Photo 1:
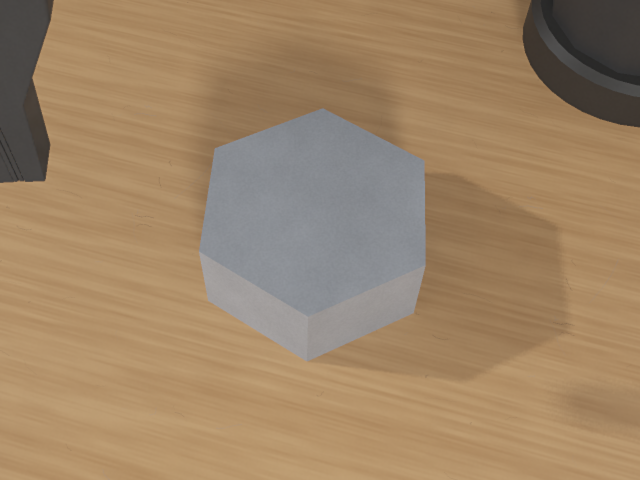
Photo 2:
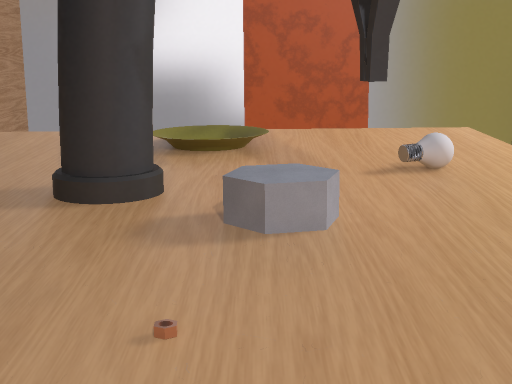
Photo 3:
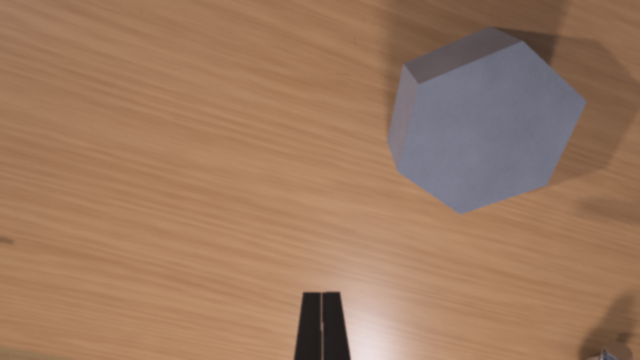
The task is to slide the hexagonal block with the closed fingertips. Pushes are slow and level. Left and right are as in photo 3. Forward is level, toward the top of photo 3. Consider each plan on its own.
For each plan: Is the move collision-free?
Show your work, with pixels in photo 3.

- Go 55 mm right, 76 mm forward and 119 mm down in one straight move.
Path of the gripper's tip: (321, 303) to (429, 9)
Height above the table: 98 mm to -21 mm
After 89 mm, a finger hits the hexagonal block at (411, 119).
Answer: No.

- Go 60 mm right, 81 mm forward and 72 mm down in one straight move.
Path of the gripper's tip: (321, 303) to (473, 13)
Height above the table: 98 mm to 26 mm
Nothing is in the way.
Answer: Yes.
